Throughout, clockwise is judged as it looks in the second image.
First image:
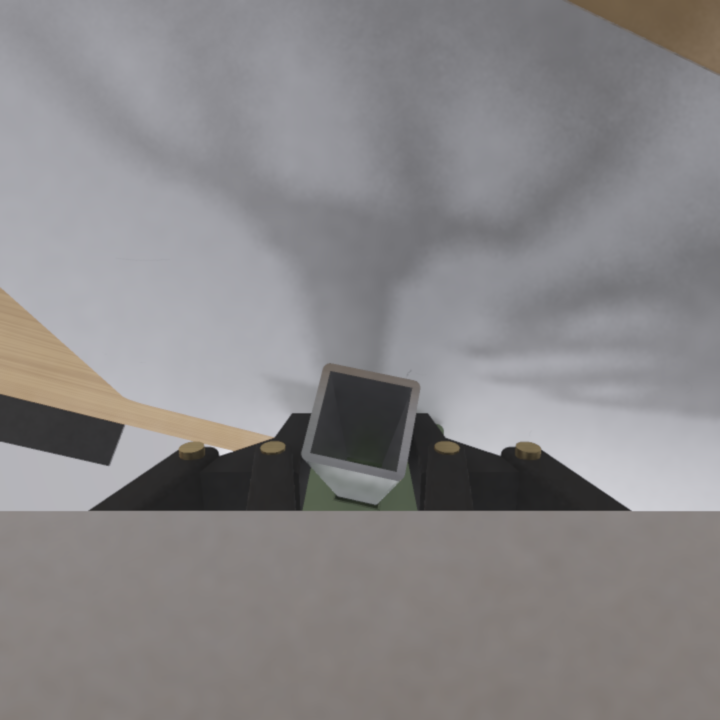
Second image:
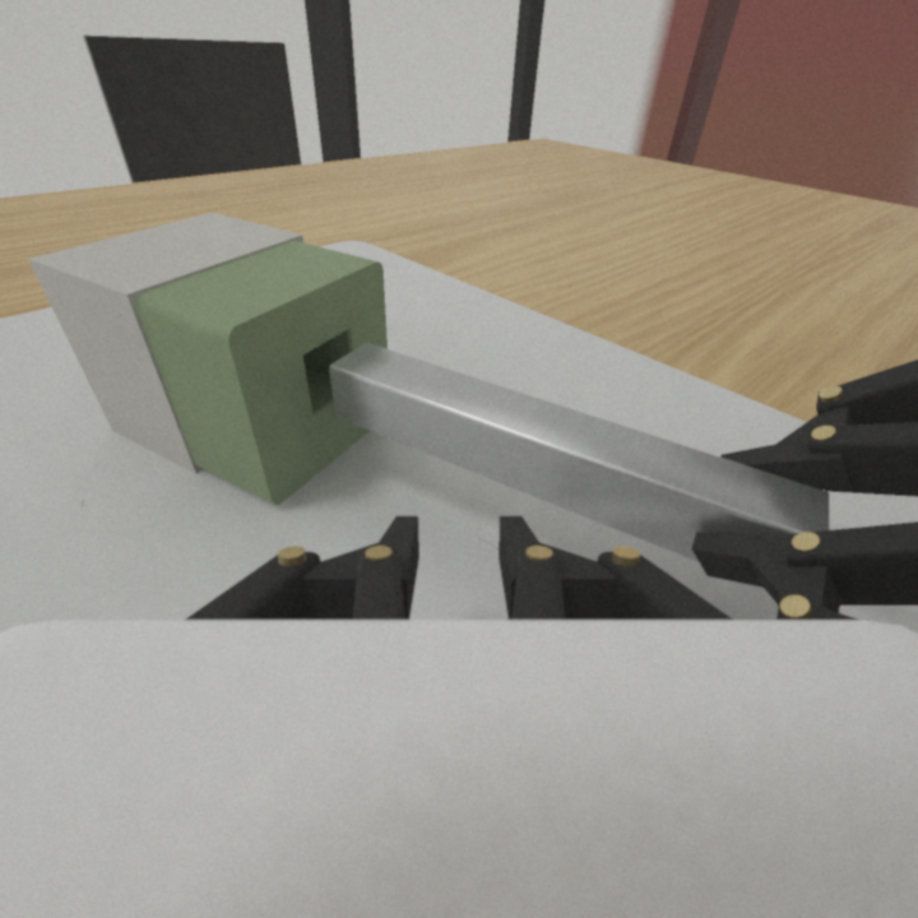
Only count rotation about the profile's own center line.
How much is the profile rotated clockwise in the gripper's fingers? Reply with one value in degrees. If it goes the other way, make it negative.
12.2
